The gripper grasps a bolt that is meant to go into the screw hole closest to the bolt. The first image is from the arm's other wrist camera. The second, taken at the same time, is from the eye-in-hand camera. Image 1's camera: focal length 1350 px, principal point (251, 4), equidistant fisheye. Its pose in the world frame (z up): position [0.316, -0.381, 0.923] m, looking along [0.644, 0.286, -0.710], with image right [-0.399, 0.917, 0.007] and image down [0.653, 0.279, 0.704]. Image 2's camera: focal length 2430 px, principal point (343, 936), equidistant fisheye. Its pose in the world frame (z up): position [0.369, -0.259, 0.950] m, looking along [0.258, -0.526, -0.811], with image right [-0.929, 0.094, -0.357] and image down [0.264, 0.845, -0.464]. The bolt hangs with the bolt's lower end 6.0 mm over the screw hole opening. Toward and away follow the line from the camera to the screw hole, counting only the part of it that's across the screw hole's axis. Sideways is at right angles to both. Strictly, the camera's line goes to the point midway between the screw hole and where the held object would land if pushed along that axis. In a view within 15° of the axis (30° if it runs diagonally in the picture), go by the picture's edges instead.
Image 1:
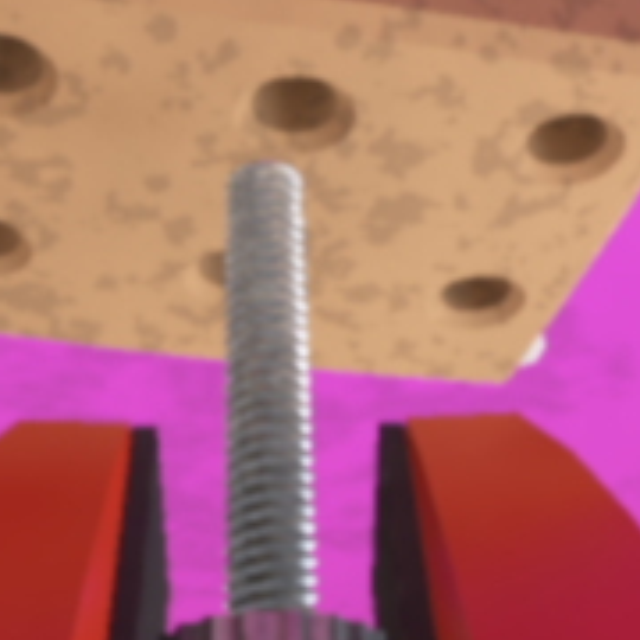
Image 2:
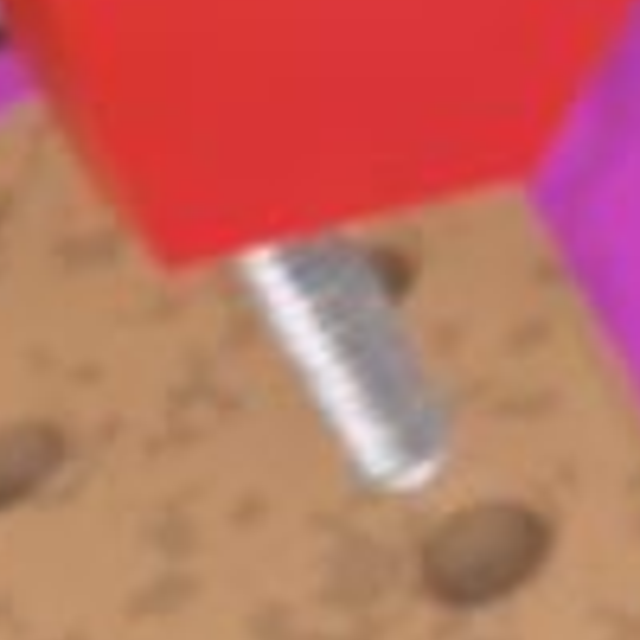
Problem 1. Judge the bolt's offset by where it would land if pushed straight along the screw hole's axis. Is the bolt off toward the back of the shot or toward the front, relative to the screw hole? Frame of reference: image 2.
Toward the back
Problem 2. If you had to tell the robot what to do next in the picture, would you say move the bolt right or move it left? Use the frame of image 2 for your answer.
I'd say move it right.
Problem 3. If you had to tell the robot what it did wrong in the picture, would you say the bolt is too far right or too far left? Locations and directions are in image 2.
I'd say it's too far left.
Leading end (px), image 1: (263, 181)
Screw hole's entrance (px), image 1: (295, 116)
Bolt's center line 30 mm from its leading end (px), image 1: (269, 542)
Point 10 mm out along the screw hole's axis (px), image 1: (298, 217)
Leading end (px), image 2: (403, 448)
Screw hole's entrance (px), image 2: (473, 536)
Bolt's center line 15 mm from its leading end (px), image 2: (297, 259)
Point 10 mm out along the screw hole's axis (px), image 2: (411, 420)
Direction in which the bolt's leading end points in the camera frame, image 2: [0.36, 0.46, 0.81]
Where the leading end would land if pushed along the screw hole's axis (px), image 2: (440, 516)
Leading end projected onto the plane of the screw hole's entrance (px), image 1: (262, 122)
